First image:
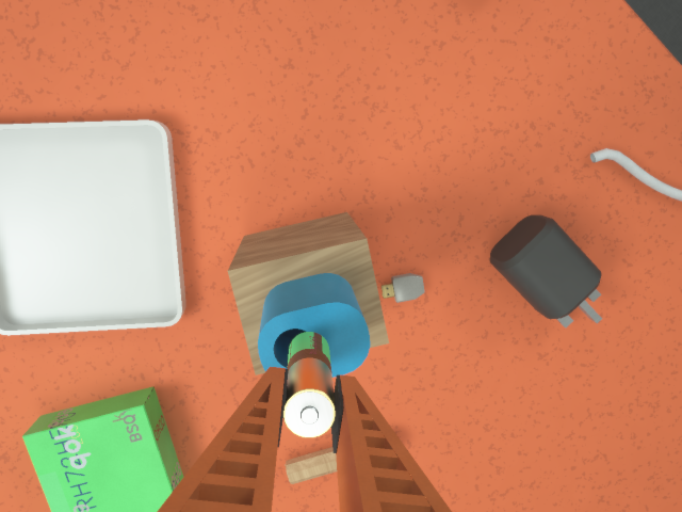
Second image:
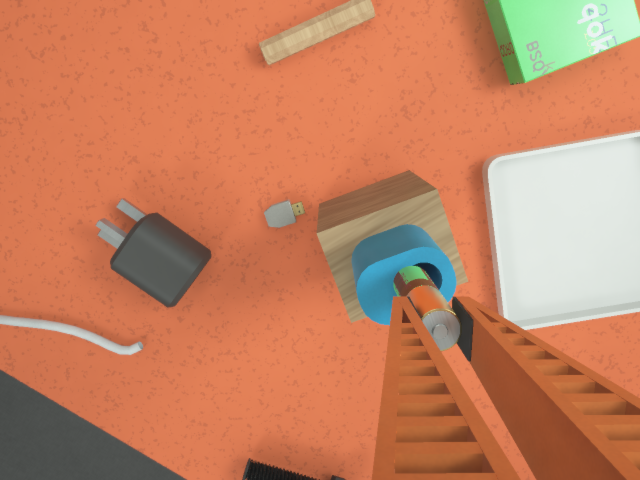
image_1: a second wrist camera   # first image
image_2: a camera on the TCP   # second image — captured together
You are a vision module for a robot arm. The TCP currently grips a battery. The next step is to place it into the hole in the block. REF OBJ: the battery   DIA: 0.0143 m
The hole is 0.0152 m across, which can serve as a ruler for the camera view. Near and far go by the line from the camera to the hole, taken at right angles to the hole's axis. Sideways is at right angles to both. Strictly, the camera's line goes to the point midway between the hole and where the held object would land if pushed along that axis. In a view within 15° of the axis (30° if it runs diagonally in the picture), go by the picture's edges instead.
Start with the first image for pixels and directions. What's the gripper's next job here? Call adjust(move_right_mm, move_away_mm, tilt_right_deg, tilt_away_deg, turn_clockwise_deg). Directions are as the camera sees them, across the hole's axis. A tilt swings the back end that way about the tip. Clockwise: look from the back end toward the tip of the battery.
adjust(-5.0, -0.4, 2, 0, 0)
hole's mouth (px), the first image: (295, 349)
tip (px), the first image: (309, 350)
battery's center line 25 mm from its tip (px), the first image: (309, 378)
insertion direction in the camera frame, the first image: [-0.08, -0.20, 0.98]
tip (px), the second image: (411, 282)
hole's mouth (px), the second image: (423, 280)
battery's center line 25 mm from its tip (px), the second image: (423, 303)
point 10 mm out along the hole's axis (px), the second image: (427, 288)
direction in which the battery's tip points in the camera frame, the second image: [-0.02, -0.22, 0.98]
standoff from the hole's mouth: 1.4 mm
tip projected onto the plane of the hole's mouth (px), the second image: (410, 281)
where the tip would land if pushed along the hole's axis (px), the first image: (309, 349)
